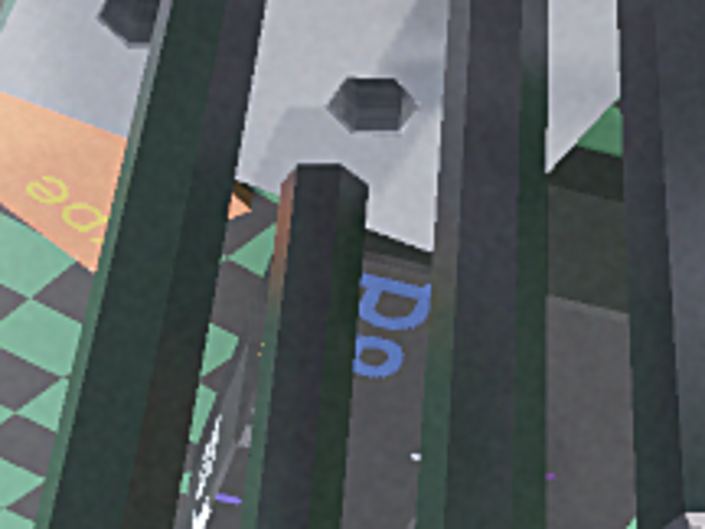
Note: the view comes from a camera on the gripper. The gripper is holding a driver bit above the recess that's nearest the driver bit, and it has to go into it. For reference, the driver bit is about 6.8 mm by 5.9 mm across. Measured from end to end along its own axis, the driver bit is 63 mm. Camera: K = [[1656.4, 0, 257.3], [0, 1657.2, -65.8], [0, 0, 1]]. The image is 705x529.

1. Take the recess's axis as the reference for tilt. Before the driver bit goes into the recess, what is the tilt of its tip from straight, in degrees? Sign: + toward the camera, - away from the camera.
+9°
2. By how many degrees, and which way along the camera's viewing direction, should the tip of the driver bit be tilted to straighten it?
9° away from the camera
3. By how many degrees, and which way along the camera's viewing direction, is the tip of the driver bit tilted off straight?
9° toward the camera
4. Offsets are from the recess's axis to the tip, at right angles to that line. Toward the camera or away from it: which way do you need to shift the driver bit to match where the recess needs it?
Away
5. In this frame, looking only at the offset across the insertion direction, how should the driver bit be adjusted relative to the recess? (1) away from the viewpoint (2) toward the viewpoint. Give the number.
1
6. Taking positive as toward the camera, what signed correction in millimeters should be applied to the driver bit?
-1.2 mm
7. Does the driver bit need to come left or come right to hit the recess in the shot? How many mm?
Right, 3.1 mm
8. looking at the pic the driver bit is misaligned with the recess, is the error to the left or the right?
to the left
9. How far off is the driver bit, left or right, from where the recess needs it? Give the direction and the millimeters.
3.1 mm left
